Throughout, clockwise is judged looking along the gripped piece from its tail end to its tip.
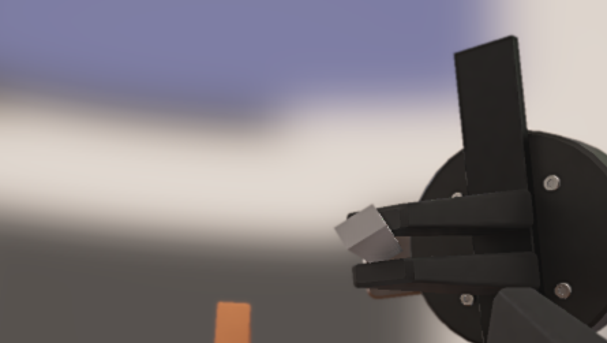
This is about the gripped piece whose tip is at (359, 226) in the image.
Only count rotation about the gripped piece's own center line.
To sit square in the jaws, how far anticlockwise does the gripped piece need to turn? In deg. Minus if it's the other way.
+25
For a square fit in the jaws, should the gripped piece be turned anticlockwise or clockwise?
anticlockwise
